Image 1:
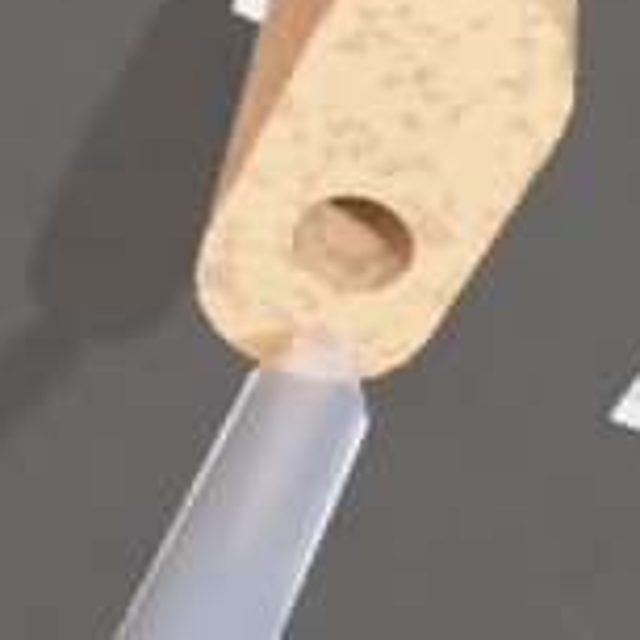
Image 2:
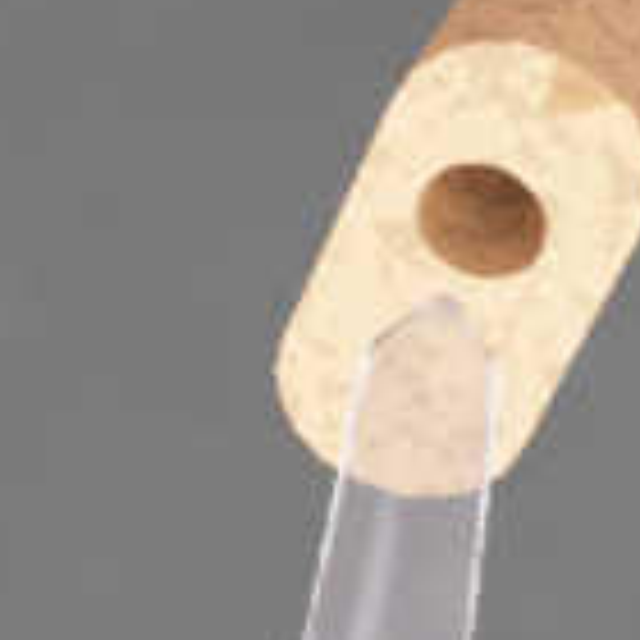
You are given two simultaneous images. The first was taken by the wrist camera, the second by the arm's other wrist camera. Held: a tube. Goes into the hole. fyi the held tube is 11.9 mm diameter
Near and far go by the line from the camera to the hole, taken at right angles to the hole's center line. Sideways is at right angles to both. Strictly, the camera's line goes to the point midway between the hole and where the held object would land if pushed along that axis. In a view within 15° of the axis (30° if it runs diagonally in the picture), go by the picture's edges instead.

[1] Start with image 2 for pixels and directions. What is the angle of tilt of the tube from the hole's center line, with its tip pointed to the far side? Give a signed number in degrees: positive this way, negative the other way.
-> 0
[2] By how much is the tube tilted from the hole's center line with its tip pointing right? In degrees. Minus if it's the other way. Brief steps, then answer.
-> Tip at (441, 306)
30 mm back along its center line: (407, 520)
If it were straight, that would be at (346, 495)
The difference has a component of 65.6 px right
At about 12.95 px/mm, that's 65.6 / 12.95 = 5.1 mm
Its rear end leans asin(5.1 / 30) = 10° that way, so its tip points left
Answer: -10
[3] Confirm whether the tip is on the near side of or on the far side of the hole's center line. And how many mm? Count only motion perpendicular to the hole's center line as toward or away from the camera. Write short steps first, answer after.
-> Image 2: tip at (441, 306), hole at (482, 221)
Image 1: tip at (334, 345), hole at (353, 245)
Let g be the gap along the axis, d the offset away from image 2's camera, and s the offset to the right in image 2
s ≈ 0.2 mm
In image 2 it looks 8.5 mm out along the axis: 0.52 g + 0.86 d = 8.5
In image 1 it looks 10.1 mm out along the axis: 0.6 g - 0.76 d - 0.23 s = 10.1
Solving: g = 16.7 mm, d = -0.2 mm
Answer: 0.2 mm to the near side
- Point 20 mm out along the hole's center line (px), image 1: (333, 367)
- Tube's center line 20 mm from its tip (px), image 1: (277, 469)
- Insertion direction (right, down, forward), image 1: [0.01, -0.67, 0.74]
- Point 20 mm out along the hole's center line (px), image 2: (429, 325)
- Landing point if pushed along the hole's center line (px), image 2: (484, 221)
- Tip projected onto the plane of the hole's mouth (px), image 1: (351, 245)
